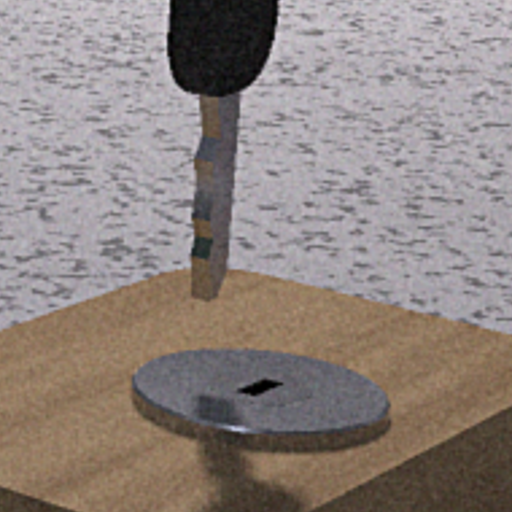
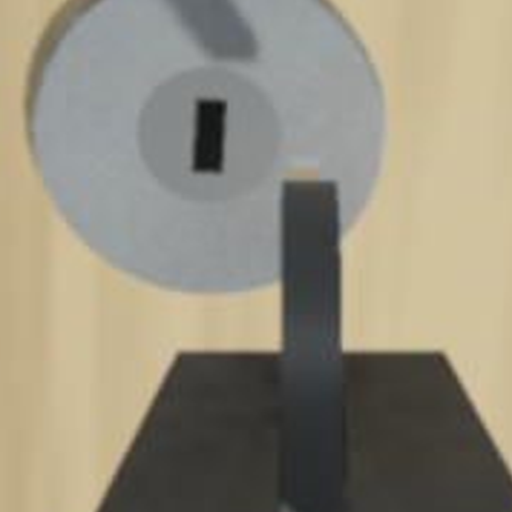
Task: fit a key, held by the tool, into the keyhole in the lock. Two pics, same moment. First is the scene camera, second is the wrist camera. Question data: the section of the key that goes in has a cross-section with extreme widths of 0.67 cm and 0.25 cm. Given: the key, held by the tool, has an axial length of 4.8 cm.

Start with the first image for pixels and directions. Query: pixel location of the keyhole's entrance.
[260, 387]
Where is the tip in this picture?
[203, 298]
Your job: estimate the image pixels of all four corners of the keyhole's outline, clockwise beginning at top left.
[235, 391], [264, 378], [284, 384], [255, 397]
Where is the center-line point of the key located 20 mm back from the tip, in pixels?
[215, 140]
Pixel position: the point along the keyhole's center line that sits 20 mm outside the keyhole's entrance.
[272, 230]
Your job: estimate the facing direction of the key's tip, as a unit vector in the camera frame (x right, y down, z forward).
[-0.04, 0.97, 0.23]
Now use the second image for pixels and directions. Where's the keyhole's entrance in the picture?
[209, 136]
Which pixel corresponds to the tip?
[304, 168]
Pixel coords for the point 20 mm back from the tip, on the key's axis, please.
[306, 260]
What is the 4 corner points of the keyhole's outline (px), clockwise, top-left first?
[195, 97], [227, 99], [222, 173], [191, 171]
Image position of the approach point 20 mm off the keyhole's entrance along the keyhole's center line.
[198, 217]
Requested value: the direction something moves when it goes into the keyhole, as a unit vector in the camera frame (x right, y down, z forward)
[0.00, -0.34, 0.94]
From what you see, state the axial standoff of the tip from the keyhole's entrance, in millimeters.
9.8
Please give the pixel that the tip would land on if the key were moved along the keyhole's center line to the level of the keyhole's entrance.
[303, 131]
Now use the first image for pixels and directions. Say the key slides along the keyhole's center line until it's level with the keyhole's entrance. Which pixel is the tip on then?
[197, 373]
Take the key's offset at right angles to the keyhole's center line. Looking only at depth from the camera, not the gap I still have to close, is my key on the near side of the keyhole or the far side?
It's on the far side.
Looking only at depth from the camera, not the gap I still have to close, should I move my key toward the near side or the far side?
Toward the near side.
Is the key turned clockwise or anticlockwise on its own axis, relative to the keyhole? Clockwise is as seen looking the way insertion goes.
anticlockwise
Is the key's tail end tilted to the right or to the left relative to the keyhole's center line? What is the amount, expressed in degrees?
0.0 degrees
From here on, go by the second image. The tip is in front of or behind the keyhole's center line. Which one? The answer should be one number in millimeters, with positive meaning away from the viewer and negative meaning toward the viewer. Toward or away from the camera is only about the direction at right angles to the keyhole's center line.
-1.0
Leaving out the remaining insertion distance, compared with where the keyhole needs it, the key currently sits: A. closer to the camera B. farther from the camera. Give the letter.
A
